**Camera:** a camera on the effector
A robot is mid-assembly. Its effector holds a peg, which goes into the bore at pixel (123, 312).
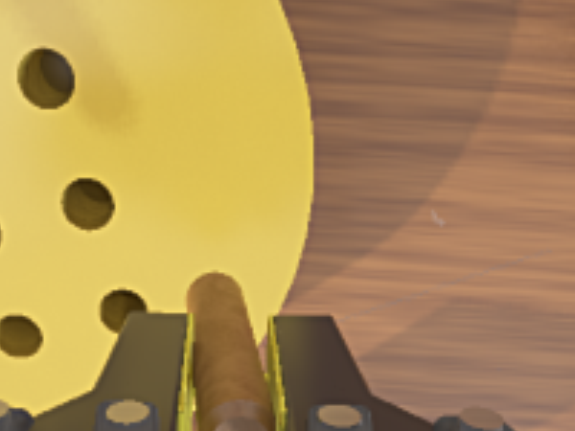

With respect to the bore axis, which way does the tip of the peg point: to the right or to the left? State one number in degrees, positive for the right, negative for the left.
-4

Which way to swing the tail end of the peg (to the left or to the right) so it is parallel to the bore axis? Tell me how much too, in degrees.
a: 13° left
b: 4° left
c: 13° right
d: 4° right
b

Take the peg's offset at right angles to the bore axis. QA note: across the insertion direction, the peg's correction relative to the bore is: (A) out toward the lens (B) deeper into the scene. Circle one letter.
B

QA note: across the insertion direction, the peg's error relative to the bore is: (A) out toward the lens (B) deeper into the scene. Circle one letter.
A
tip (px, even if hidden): (213, 296)
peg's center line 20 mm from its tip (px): (222, 345)
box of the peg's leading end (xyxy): [193, 277, 233, 314]
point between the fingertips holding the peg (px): (229, 355)
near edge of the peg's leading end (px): (217, 277)
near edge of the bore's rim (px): (126, 289)
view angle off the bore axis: 25°
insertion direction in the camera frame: [0.00, -0.48, 0.88]
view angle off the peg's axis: 23°
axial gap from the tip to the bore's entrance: 21.9 mm
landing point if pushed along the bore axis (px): (213, 255)
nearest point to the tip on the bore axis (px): (111, 359)
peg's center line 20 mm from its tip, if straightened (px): (214, 345)
